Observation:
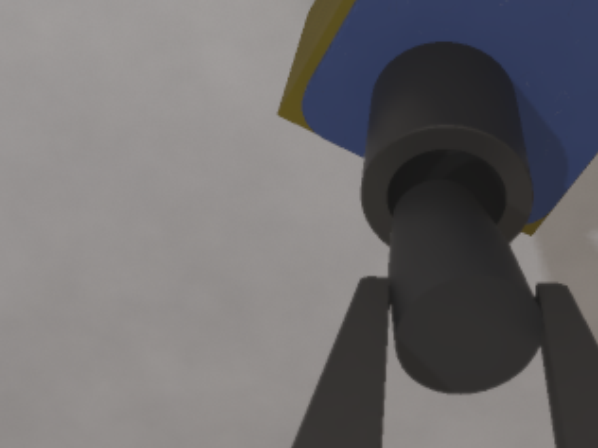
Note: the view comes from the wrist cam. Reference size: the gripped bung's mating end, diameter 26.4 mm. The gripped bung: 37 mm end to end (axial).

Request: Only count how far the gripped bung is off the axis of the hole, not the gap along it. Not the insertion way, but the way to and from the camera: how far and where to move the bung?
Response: 4 mm closer to the camera

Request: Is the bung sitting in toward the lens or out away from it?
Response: out

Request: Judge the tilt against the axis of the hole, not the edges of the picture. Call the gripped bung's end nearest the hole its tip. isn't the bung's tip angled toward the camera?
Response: no

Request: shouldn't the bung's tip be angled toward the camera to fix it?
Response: yes

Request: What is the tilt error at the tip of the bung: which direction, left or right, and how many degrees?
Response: Left, 9.0°

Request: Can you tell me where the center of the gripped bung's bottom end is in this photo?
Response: (436, 216)

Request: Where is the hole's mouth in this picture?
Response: (446, 199)

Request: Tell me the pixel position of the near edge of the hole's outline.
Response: (445, 149)

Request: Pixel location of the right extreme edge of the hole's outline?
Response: (506, 198)

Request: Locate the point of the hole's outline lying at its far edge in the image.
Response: (447, 246)

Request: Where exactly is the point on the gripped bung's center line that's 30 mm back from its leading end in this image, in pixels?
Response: (461, 309)

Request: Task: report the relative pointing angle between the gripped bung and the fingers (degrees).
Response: 9.4 deg

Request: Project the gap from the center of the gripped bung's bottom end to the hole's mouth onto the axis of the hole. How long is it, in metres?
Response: 0.002 m

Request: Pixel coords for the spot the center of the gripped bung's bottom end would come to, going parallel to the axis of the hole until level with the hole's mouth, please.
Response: (436, 211)

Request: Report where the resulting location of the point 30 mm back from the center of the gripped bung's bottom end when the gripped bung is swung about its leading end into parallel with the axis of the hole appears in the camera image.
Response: (437, 315)

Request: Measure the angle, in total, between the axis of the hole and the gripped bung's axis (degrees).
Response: 9.4 deg

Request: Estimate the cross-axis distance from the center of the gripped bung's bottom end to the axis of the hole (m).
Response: 0.004 m
